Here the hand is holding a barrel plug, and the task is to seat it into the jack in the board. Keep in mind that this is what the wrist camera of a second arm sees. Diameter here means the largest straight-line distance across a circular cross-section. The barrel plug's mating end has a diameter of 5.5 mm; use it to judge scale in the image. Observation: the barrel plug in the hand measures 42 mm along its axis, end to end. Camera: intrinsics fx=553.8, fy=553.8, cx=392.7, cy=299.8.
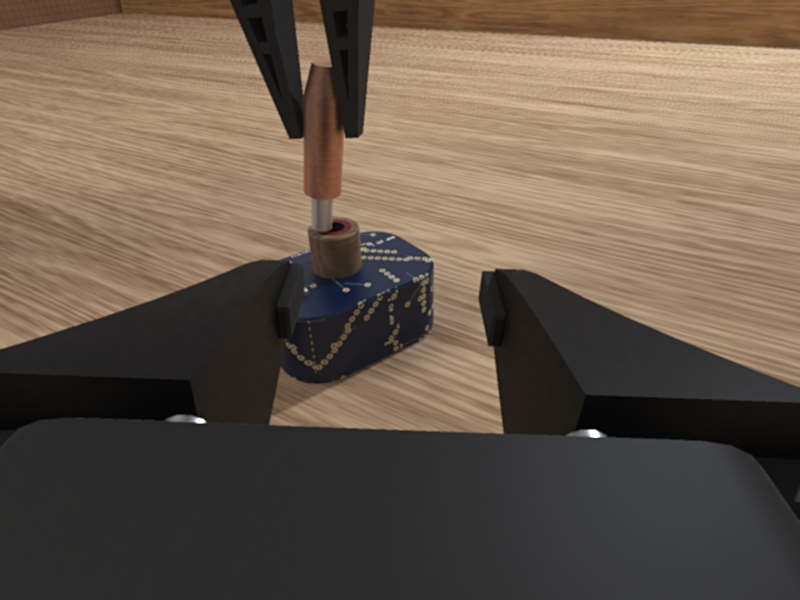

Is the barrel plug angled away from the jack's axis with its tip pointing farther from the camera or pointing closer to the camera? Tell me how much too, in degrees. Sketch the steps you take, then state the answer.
Tip at [321, 229]
30 mm back along its center line: [324, 117]
If it were straight, that would be at [308, 114]
The difference has a component of 2.5 px closer to the camera
At about 1.15 px/mm, that's 2.5 / 1.15 = 2.2 mm
Its top leans asin(2.2 / 30) = 4° that way, so its tip points farther from the camera
Answer: 4 degrees farther
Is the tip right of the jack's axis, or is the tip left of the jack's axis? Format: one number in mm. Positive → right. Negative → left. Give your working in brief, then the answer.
Tip at [321, 229], jack at [333, 227]
Gap along the axis ≈ 0.4 mm
Pushed straight in, it lands at [321, 230]
Its miss has a component of 11.8 px left
Scale that way ≈ 3.75 px/mm
Offset = 11.8 / 3.75 = 3.1 mm
Answer: -3.1
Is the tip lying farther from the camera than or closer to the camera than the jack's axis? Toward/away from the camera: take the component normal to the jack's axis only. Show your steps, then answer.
Tip at [321, 229], jack at [333, 227]
Gap along the axis ≈ 0.4 mm
Pushed straight in, it lands at [321, 230]
Its miss has a component of 2.2 px closer to the camera
Scale that way ≈ 1.64 px/mm
Offset = 2.2 / 1.64 = 1.3 mm
Answer: closer
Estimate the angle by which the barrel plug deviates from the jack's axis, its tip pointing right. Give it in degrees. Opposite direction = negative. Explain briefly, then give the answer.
Tip at [321, 229]
30 mm back along its center line: [324, 117]
If it were straight, that would be at [308, 114]
The difference has a component of 15.9 px right
At about 4.27 px/mm, that's 15.9 / 4.27 = 3.7 mm
Its top leans asin(3.7 / 30) = 7° that way, so its tip points left
Answer: -7
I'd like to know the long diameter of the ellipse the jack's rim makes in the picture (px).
23
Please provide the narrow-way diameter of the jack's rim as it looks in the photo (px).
10
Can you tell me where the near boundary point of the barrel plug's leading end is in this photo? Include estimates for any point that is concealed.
[321, 232]
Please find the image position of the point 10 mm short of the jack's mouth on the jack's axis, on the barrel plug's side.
[329, 192]
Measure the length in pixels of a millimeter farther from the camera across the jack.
1.6
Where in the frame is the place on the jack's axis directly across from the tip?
[333, 225]
